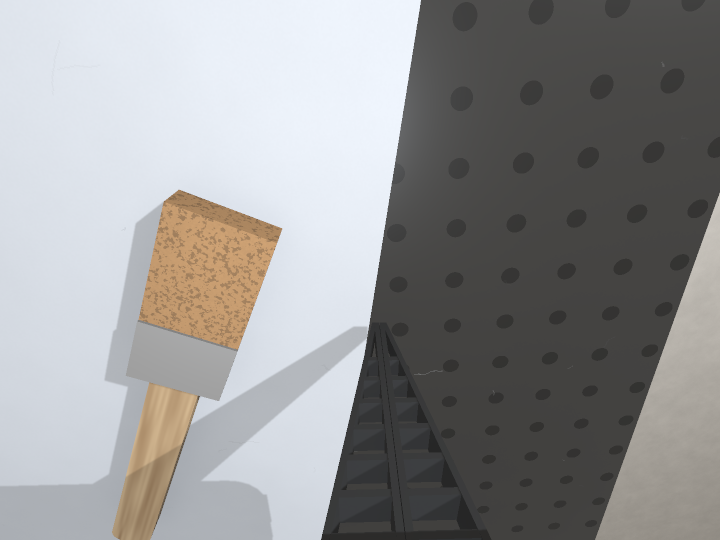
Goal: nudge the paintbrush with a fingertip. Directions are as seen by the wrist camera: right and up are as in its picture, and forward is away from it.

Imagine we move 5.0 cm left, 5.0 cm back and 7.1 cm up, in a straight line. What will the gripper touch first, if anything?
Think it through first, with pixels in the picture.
Path of the gripper's tip: [379, 328] to [182, 67]
Height above the table: 0.6 cm to 1.5 cm
Nothing is in the way.
Answer: Nothing
